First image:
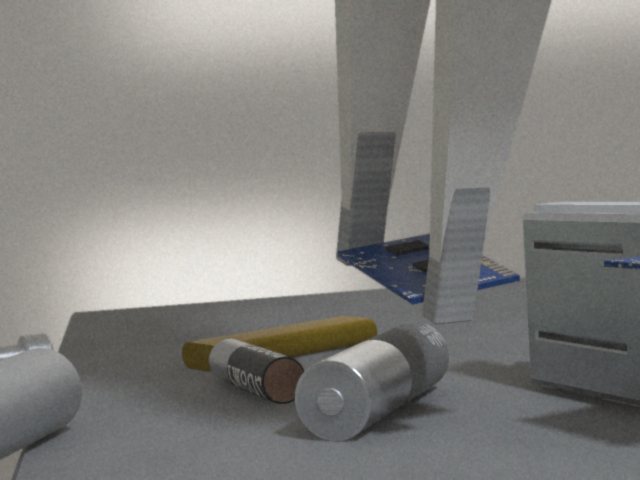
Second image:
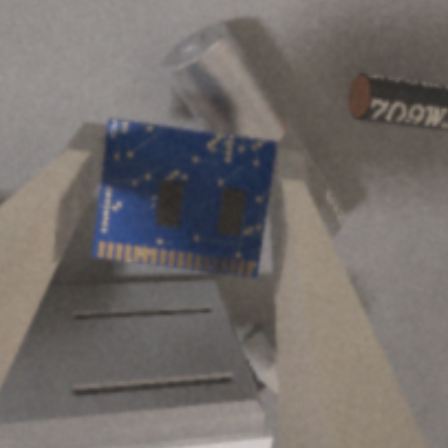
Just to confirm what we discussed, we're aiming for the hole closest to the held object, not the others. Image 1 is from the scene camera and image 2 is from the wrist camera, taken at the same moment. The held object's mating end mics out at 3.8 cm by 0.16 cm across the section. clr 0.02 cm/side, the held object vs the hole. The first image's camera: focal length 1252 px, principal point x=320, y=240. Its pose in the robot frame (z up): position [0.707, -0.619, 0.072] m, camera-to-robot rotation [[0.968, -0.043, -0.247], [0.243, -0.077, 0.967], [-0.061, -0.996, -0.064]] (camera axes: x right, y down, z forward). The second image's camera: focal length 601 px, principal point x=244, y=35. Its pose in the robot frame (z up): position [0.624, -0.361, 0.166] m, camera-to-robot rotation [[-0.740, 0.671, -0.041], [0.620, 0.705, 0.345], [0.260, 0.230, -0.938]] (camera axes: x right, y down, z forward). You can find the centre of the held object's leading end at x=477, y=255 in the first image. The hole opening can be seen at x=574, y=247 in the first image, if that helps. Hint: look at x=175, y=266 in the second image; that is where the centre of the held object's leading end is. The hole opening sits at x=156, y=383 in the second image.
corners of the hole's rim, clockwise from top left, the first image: x=532, y=242, x=621, y=246, x=621, y=254, x=532, y=248
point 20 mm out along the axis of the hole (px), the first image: x=515, y=254
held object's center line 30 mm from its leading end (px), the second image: x=192, y=139
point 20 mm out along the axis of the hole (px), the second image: x=166, y=310
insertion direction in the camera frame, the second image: [-0.14, 0.97, 0.20]
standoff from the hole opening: 32.0 mm
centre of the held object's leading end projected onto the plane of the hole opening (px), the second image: x=159, y=386
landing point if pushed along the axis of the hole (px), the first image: x=573, y=244

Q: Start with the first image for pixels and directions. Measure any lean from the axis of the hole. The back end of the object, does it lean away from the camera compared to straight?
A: Yes

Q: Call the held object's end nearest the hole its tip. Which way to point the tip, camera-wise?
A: Away from the camera.

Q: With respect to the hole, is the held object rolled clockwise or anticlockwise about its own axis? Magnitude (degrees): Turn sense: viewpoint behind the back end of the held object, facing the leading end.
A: clockwise, 16°

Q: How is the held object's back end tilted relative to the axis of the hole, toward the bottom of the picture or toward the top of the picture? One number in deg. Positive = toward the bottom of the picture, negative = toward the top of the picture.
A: 5

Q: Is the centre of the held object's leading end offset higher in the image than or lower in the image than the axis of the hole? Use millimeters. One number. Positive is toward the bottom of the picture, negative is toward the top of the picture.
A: -0.9

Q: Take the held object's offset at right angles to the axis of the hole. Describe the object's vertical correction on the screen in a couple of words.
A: Move it down

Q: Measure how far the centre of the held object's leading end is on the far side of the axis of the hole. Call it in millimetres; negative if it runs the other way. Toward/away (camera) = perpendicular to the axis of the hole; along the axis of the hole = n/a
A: 0.5

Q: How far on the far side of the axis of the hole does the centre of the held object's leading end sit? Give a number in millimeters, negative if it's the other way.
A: 0.5
